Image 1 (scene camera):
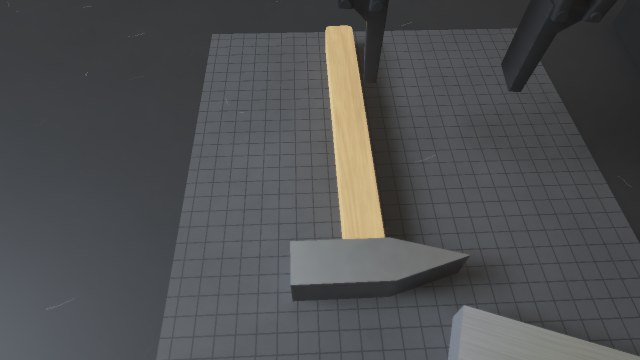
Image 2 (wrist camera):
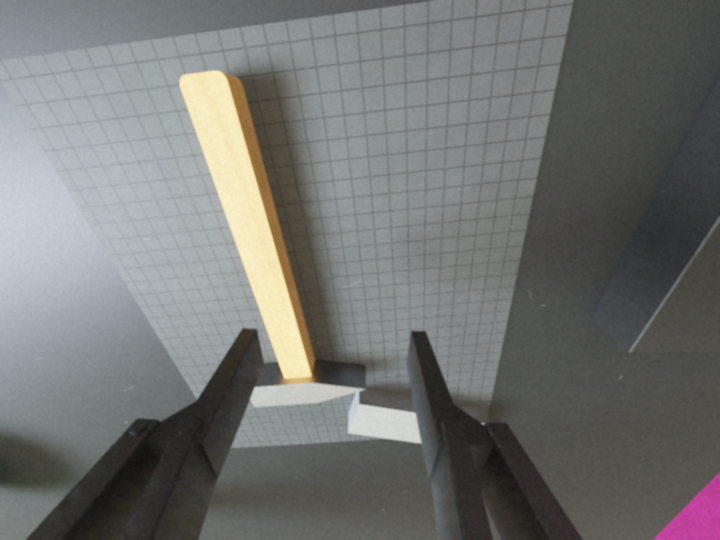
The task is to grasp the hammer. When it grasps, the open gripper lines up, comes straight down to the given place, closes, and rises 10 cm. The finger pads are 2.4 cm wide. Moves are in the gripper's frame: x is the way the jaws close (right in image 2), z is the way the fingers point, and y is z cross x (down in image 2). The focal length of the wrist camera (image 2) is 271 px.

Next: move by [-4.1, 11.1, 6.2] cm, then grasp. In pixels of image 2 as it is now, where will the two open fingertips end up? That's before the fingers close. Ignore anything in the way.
[255, 386] and [337, 387]

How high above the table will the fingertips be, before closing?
0.8 cm

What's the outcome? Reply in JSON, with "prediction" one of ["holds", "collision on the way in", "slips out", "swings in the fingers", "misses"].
{"prediction": "collision on the way in"}
